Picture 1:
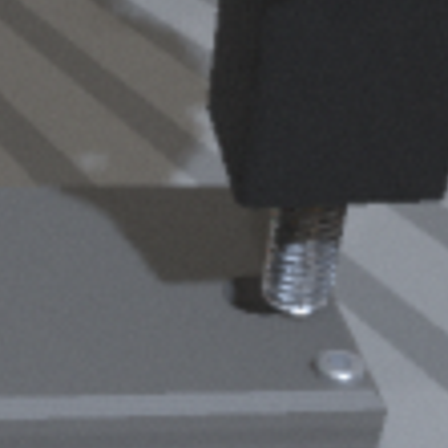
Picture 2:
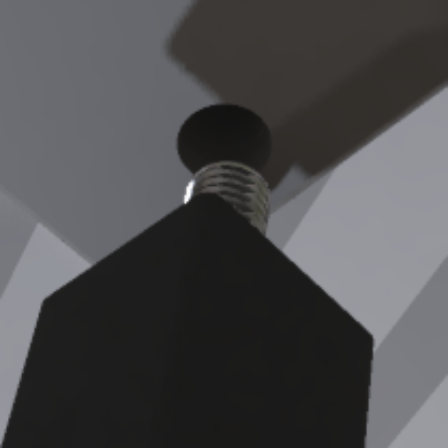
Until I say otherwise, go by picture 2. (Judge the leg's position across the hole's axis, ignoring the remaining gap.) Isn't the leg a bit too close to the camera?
No
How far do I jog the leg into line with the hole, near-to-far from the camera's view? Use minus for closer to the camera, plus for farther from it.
-5.3 mm
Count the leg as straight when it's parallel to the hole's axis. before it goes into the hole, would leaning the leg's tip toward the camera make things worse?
yes
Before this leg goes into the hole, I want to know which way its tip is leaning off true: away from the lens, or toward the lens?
Toward the lens
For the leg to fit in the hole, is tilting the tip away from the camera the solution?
Yes
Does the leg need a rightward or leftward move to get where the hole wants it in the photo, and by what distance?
Leftward, 0.8 mm
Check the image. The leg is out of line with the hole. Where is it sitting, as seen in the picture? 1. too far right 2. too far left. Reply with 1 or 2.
1
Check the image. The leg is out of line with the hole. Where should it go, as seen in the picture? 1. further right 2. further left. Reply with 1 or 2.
2
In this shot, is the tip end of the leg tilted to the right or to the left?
It's tilted to the right.
